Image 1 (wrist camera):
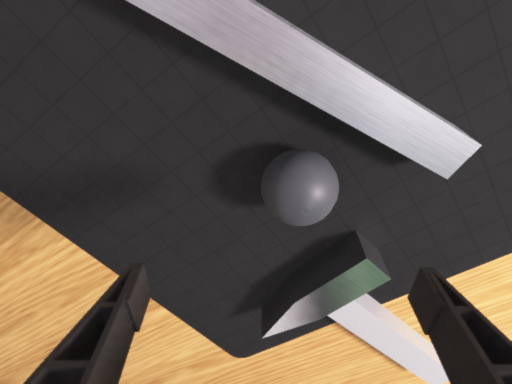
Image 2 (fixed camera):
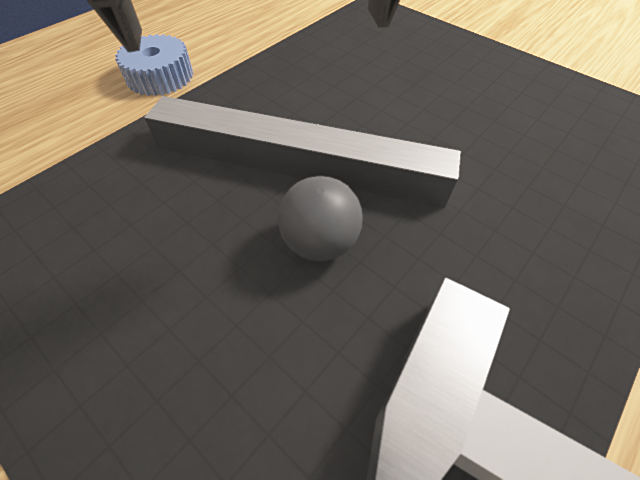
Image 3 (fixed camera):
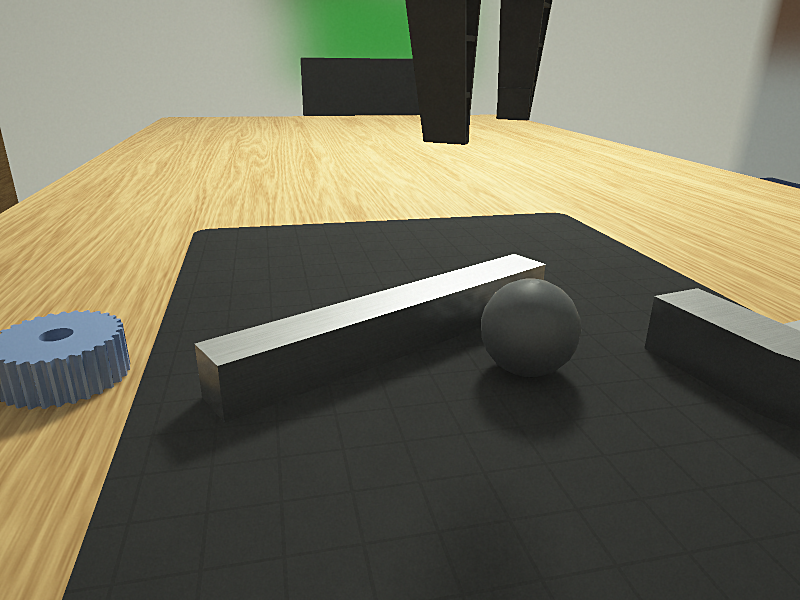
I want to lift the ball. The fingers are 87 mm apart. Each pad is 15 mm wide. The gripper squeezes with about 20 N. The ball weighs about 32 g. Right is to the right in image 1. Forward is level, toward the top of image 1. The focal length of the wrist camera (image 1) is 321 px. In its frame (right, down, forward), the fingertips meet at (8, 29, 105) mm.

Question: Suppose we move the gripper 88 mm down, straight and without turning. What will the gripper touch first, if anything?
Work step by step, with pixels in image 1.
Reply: Path of the gripper's tip: (281, 280) to (270, 156)
Height above the table: 115 mm to 28 mm
Nothing is in the way.
Answer: Nothing

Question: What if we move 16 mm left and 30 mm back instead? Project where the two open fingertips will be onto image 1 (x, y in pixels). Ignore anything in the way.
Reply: (120, 333) and (348, 336)

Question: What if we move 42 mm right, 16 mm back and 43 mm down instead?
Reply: (270, 230) and (456, 233)
